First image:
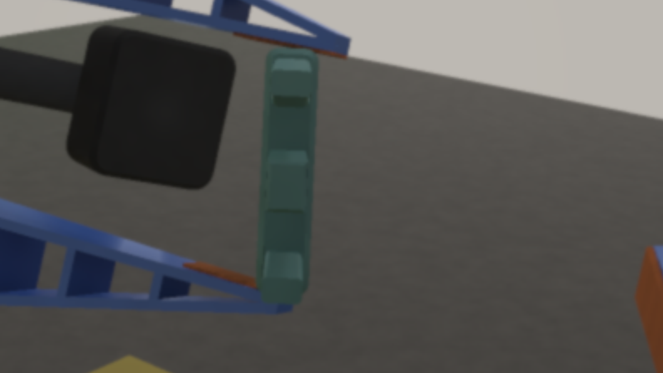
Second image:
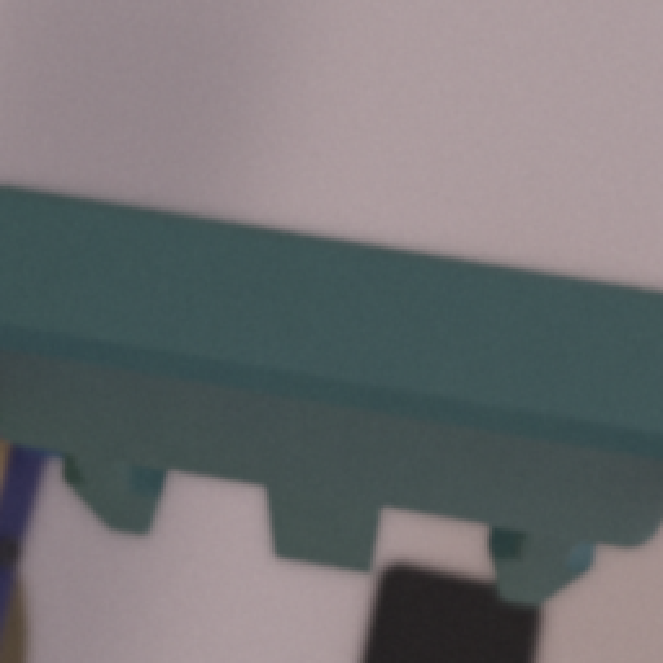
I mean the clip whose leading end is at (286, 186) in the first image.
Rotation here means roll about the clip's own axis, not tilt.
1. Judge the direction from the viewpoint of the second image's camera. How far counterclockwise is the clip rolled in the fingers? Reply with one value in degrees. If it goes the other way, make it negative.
-10
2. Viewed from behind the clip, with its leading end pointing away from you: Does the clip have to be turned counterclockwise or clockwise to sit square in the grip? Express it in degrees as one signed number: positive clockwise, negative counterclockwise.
-10
